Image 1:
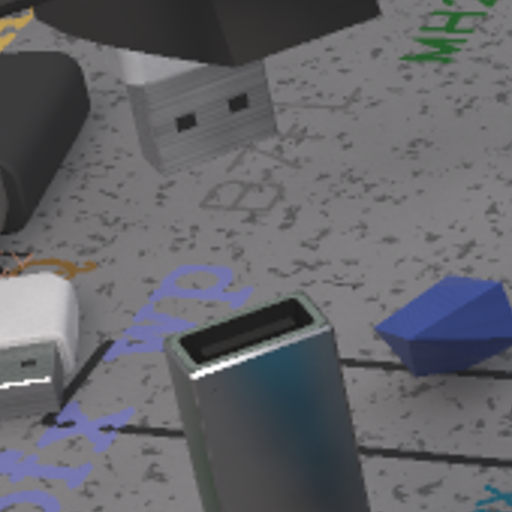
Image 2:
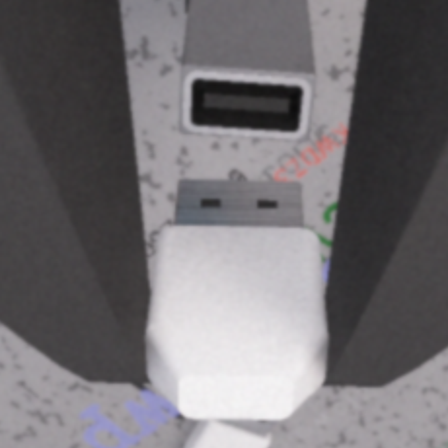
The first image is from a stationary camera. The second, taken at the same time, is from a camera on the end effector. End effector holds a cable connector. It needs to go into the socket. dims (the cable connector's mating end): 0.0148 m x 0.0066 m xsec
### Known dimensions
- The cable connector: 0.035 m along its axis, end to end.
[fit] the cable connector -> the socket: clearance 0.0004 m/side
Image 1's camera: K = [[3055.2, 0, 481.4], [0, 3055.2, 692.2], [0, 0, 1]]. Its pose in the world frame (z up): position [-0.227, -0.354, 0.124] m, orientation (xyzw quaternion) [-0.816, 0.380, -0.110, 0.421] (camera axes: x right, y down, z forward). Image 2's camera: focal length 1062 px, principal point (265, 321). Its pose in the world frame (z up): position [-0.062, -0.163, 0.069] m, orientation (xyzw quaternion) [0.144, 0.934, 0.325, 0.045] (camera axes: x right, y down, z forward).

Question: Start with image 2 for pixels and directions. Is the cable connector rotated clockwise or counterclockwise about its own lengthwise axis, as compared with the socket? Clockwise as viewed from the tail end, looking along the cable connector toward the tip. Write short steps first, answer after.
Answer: Across its tip, its midline runs from (178, 201) to (300, 203)
Matched to the socket, that would run from (178, 198) to (299, 206)
So it's rolled about 3° counterclockwise
Answer: counterclockwise

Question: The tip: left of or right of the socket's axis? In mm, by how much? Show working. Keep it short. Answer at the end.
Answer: Tip at (239, 202), socket at (246, 105)
Gap along the axis ≈ 24.7 mm
Pushed straight in, it lands at (240, 108)
Its miss has a component of 5.4 px left
Scale that way ≈ 7.15 px/mm
Offset = 5.4 / 7.15 = 0.8 mm
Answer: left, 0.8 mm

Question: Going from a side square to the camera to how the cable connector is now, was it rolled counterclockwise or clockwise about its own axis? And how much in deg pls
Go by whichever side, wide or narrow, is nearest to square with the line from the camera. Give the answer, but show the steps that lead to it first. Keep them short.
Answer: Across its tip, its midline runs from (178, 201) to (300, 203)
Square to the camera, that would run from (178, 201) to (300, 203)
So it's rolled about 0°
Answer: 0°

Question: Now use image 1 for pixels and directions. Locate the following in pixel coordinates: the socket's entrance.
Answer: (246, 331)

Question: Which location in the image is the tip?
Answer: (210, 145)

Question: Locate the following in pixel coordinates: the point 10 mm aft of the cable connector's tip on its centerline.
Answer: (193, 67)

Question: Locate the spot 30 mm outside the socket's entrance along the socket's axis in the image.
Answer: (197, 107)

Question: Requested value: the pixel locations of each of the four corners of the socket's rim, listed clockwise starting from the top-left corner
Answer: (176, 338), (295, 296), (317, 323), (196, 366)

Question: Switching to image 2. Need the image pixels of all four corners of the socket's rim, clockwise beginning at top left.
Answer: (191, 77), (304, 85), (299, 133), (189, 125)

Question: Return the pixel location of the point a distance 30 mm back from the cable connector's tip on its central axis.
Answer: (236, 362)

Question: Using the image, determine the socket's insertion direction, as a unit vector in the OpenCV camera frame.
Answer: [-0.01, -0.62, 0.78]

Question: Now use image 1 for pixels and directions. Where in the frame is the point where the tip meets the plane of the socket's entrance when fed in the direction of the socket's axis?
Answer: (251, 327)
